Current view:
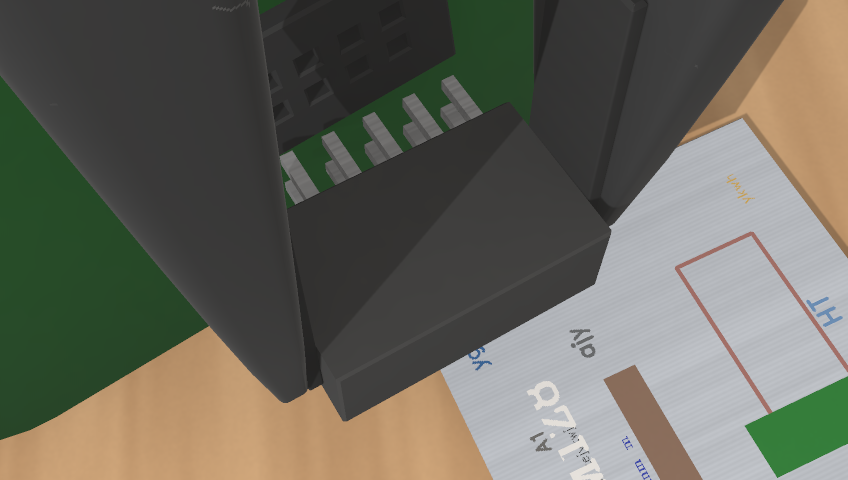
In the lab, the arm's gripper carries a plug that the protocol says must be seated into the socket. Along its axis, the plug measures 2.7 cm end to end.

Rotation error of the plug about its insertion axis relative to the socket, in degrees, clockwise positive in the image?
+7
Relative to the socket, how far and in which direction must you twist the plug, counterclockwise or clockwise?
Twist it 7° counterclockwise.
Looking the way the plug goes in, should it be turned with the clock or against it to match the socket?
Against it
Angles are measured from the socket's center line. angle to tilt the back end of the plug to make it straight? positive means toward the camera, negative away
+2°
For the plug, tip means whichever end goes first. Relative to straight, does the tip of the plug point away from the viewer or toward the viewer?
toward
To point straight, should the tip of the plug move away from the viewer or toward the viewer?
away
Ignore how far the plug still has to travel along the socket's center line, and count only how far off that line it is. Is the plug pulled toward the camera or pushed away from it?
pushed
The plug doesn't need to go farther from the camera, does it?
No, it doesn't.
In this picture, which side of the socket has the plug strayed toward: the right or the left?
It has strayed toward the right.
